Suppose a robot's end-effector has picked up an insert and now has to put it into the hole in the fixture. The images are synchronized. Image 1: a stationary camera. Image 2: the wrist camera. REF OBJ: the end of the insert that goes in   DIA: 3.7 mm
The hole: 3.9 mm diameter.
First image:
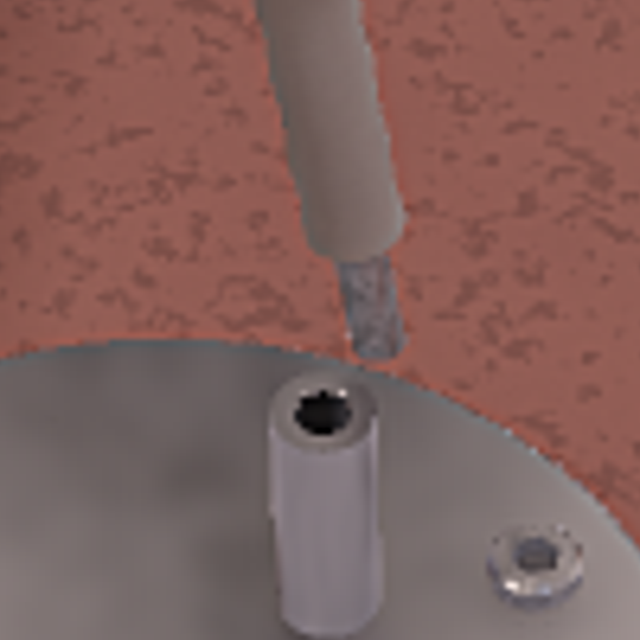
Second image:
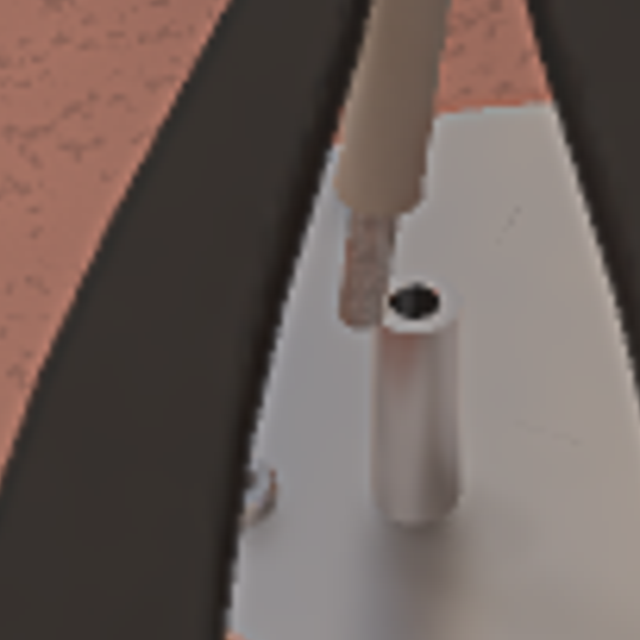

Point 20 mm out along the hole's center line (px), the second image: (413, 92)
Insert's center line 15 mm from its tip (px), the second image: (383, 155)
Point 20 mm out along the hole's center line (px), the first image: (316, 209)
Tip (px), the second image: (360, 313)

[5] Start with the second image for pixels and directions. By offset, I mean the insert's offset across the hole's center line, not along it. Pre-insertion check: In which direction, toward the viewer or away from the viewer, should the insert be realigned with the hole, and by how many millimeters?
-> Away from the viewer, 4 mm

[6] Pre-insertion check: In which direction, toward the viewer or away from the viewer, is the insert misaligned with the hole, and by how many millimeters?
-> Toward the viewer, 4 mm
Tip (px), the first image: (379, 343)
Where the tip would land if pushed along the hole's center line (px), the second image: (360, 336)
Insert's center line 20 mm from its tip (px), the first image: (336, 142)
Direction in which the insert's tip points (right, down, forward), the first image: [0.11, 0.63, 0.77]
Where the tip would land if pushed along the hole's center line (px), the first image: (379, 365)
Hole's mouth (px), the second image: (414, 301)
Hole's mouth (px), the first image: (322, 412)

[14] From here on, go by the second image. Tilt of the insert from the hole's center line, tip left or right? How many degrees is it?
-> 7 deg left

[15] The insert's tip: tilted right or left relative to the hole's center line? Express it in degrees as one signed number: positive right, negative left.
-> -7

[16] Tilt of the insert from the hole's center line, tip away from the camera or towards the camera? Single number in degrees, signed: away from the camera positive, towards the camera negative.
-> 0
